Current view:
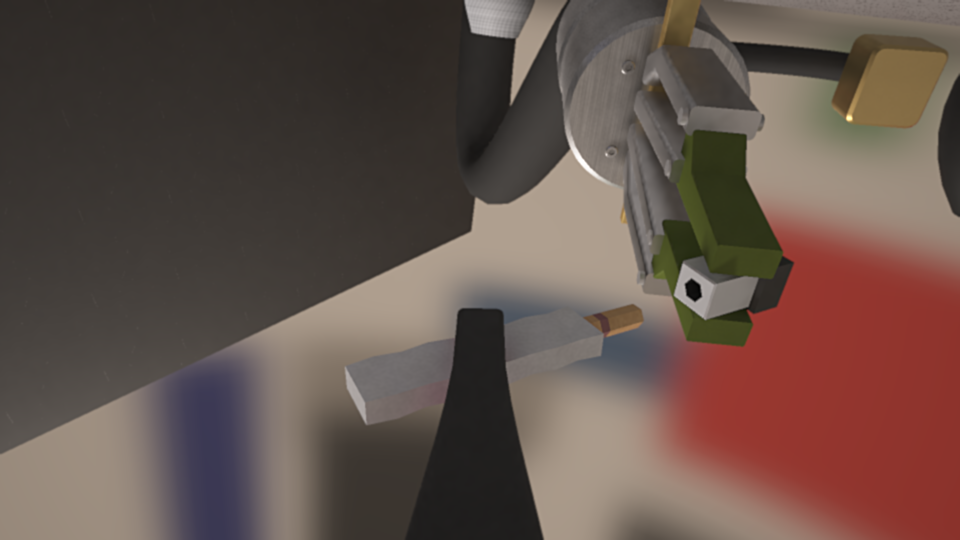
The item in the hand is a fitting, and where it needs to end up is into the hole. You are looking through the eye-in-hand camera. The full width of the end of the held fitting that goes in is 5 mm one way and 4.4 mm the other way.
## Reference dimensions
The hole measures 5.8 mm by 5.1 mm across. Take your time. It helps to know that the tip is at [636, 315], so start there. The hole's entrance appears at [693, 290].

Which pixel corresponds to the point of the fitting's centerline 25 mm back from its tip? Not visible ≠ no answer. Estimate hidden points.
[533, 344]
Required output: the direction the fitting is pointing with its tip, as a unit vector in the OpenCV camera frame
[0.89, -0.19, 0.42]
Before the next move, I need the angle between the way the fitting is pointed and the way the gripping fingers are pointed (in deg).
62°
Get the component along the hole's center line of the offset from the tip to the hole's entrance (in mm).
22.9 mm
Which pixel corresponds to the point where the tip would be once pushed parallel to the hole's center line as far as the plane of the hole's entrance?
[717, 292]
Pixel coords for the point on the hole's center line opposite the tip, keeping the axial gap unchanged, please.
[614, 311]
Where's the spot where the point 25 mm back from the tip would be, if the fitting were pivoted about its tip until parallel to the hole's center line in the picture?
[532, 344]
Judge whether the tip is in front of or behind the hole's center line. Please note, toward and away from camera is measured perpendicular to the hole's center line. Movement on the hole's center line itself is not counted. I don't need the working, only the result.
in front
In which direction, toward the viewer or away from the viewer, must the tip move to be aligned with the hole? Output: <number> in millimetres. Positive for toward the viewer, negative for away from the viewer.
-6.8
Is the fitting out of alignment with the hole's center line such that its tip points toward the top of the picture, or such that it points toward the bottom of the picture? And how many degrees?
0°
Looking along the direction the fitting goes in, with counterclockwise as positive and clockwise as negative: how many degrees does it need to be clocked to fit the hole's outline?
-6°
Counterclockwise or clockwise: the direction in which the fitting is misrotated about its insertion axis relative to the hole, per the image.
counterclockwise
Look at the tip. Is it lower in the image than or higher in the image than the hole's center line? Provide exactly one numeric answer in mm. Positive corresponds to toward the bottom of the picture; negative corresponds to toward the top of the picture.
+1.9
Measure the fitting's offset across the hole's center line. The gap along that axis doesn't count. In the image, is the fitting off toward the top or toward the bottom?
Bottom
